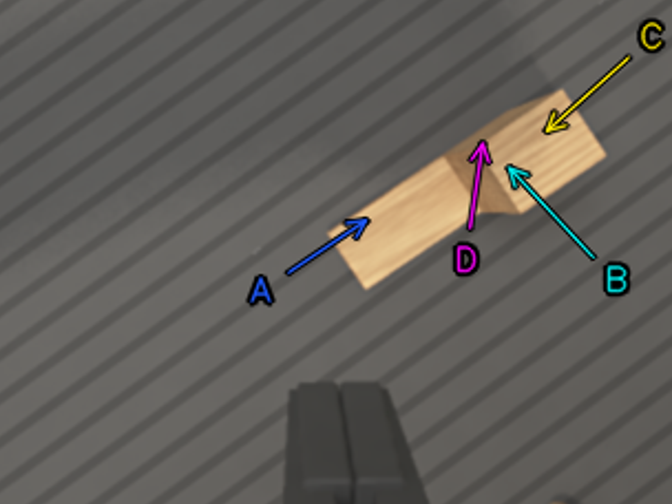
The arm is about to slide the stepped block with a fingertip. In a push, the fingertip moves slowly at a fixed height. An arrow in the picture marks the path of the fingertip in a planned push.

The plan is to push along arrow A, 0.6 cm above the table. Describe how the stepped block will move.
It slides along with almost no turn.
